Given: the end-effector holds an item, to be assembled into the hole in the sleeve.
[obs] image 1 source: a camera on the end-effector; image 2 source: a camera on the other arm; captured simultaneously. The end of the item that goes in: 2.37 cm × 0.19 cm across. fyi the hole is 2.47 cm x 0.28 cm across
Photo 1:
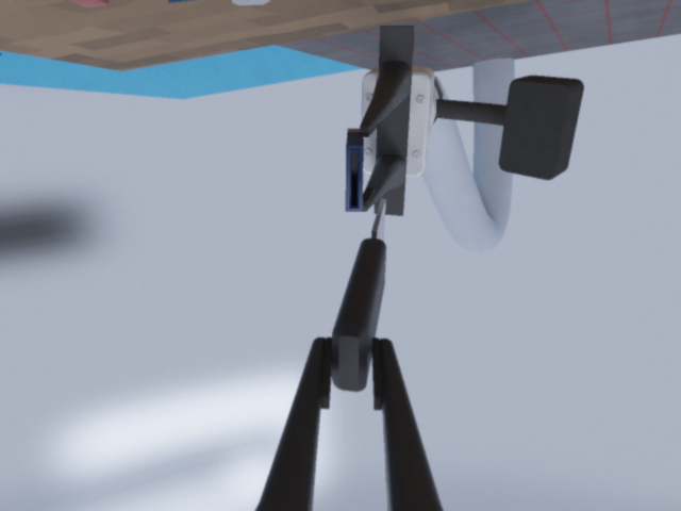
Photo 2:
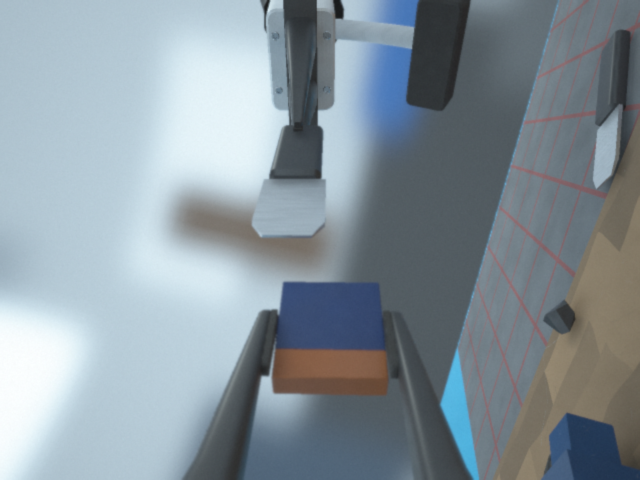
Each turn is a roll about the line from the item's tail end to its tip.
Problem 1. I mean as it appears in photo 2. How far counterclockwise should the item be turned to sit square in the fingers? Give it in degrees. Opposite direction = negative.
0
